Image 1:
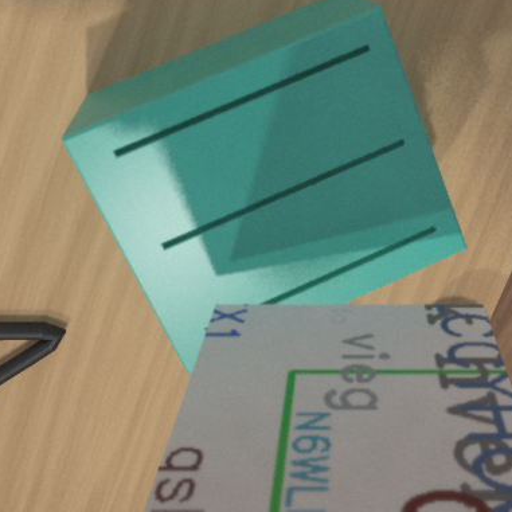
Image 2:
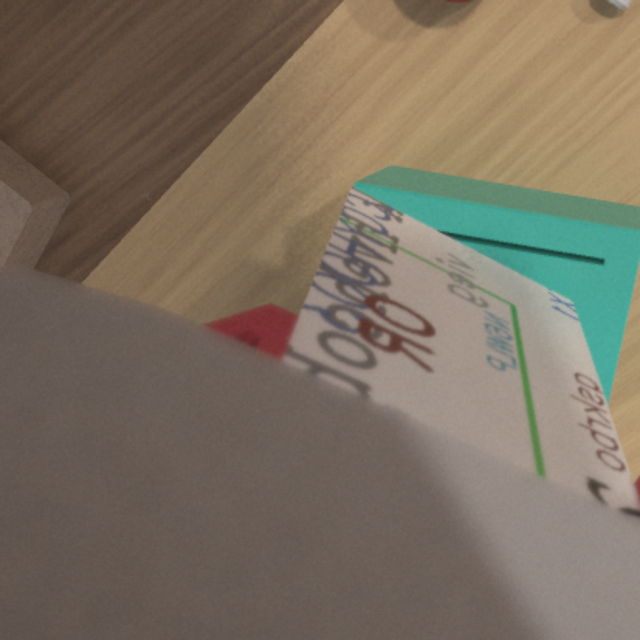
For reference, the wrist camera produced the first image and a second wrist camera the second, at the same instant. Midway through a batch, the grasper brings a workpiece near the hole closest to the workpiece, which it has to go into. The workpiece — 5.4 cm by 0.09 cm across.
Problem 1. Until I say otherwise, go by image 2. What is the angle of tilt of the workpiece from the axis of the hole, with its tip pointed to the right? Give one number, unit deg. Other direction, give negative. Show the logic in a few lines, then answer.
Tip at (465, 247)
50 mm back along its center line: (470, 340)
If it were straight, that would be at (417, 308)
The difference has a component of 51.0 px to the right
At about 5.95 px/mm, that's 51.0 / 5.95 = 8.6 mm
Its back end leans asin(8.6 / 50) = 10° that way, so its tip points to the left
So: -10
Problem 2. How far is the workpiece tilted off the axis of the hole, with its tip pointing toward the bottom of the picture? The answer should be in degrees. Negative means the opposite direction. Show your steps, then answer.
Tip at (465, 247)
50 mm back along its center line: (470, 340)
If it were straight, that would be at (417, 308)
The difference has a component of 31.9 px toward the bottom of the picture
At about 5.89 px/mm, that's 31.9 / 5.89 = 5.4 mm
Its back end leans asin(5.4 / 50) = 6° that way, so its tip points toward the top of the picture
So: -6
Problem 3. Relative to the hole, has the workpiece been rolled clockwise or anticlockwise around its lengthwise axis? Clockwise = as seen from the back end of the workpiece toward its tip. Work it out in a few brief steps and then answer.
Across its tip, its midline runs from (357, 191) to (566, 300)
Matched to the hole, that would run from (347, 233) to (581, 261)
So it's rolled about 21° clockwise
So: Clockwise
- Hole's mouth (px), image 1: (323, 279)
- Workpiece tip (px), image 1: (349, 305)
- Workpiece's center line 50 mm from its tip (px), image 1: (349, 493)
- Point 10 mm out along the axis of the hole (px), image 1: (331, 302)
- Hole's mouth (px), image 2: (487, 242)
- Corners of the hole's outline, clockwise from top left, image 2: (376, 220), (600, 258), (599, 264), (376, 226)
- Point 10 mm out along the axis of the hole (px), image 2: (481, 251)
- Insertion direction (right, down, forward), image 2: [0.14, -0.43, 0.89]
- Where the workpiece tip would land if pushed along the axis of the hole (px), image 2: (474, 237)
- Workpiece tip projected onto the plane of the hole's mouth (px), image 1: (337, 276)
